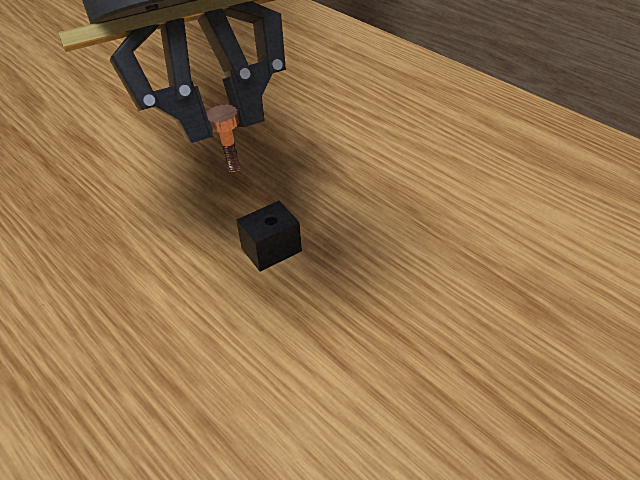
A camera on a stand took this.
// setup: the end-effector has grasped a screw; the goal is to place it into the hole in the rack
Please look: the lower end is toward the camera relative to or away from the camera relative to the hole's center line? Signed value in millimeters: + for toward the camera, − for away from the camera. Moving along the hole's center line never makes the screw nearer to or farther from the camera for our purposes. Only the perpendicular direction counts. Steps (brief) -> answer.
Lower end at x=234, y=168, hole at x=270, y=219
Gap along the axis ≈ 39.6 mm
Pushed straight in, it lands at x=244, y=228
Its miss has a component of 4.6 px toward the camera
Scale that way ≈ 1.33 px/mm
Offset = 4.6 / 1.33 = 3.5 mm
Final answer: 3.5
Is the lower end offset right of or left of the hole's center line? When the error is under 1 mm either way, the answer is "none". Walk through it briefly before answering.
Lower end at x=234, y=168, hole at x=270, y=219
Gap along the axis ≈ 39.6 mm
Pushed straight in, it lands at x=244, y=228
Its miss has a component of 27.0 px left
Scale that way ≈ 1.93 px/mm
Offset = 27.0 / 1.93 = 14.0 mm
Final answer: left
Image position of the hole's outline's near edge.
x=271, y=224
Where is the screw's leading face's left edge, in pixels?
x=228, y=169
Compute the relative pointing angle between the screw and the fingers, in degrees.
29
